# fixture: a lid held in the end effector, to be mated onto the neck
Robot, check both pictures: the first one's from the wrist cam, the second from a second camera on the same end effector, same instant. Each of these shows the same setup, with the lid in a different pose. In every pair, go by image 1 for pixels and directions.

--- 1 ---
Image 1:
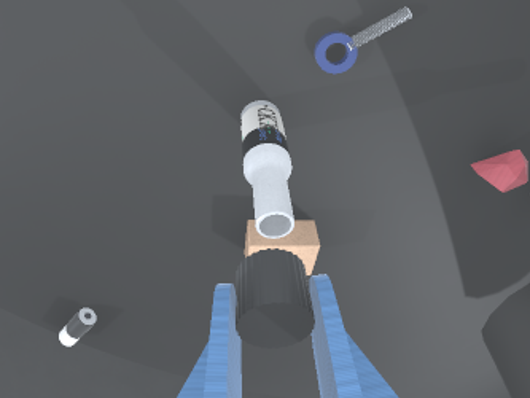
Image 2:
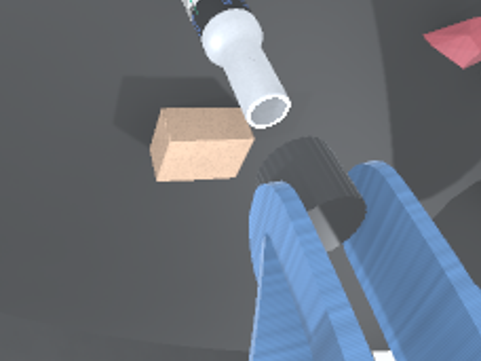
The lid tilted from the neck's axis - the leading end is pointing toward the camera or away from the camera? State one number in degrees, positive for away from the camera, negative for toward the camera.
8
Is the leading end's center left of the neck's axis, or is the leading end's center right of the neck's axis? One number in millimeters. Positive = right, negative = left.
-2.4
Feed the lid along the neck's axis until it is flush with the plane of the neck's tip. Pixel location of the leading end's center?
(264,214)
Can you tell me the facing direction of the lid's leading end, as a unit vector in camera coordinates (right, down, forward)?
[0.00, -0.44, 0.90]
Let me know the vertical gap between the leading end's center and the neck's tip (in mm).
19.6 mm

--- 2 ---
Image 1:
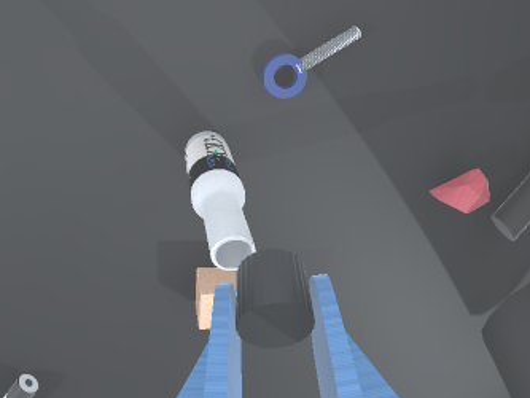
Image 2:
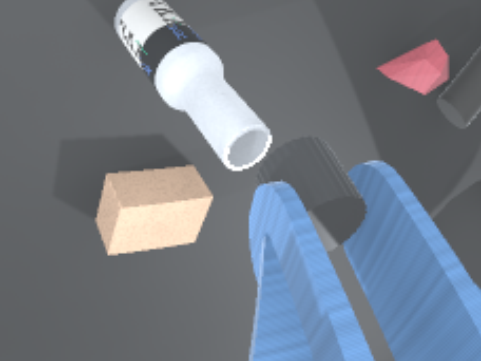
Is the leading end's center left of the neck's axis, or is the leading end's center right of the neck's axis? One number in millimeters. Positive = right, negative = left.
6.7
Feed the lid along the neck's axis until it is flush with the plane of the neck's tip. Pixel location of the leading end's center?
(264,256)
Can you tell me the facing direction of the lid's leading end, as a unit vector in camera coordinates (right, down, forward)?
[0.00, -0.44, 0.90]
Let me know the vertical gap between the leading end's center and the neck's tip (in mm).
6.4 mm
